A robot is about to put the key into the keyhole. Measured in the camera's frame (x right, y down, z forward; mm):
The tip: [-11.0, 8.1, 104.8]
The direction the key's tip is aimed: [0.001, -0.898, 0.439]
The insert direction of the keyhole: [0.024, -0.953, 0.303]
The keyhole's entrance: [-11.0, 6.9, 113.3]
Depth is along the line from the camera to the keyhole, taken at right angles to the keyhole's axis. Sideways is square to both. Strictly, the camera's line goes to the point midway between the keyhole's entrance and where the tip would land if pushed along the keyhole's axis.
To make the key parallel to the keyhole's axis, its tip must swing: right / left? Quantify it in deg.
0°
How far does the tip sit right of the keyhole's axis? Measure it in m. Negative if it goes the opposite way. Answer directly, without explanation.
-0.0008
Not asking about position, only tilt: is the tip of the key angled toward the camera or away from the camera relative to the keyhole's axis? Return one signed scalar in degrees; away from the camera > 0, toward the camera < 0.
9
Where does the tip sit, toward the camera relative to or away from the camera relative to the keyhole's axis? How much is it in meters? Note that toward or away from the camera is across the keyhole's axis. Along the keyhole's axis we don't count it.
toward, 0.0077 m
